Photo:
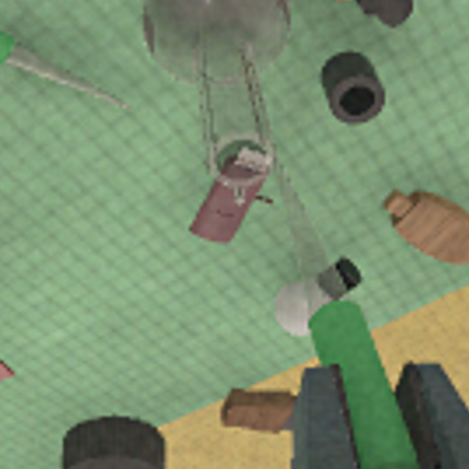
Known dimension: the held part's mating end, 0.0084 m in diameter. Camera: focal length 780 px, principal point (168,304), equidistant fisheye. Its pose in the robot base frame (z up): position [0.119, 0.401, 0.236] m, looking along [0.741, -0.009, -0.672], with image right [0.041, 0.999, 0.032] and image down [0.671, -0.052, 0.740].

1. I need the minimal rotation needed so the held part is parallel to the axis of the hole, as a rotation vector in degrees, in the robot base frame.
[6, 0, 0]
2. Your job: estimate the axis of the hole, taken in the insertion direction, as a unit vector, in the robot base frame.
[0.00, 0.00, -1.00]
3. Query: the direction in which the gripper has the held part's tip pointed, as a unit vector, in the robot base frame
[0.00, -0.10, -1.00]
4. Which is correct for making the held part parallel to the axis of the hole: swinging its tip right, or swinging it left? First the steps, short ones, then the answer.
Tip at (276,161)
50 mm back along its center line: (338,328)
If it were straight, that would be at (312,330)
The difference has a component of 26.6 px right
At about 5.49 px/mm, that's 26.6 / 5.49 = 4.8 mm
Its back end leans asin(4.8 / 50) = 6° that way, so its tip points left
Final answer: right
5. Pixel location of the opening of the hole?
(241,160)
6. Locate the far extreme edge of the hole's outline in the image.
(245,179)
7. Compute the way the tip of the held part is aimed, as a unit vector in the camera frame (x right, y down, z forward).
[-0.13, -0.73, 0.67]
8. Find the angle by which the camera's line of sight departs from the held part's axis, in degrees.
40°
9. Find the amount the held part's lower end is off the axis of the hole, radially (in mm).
7.7 mm
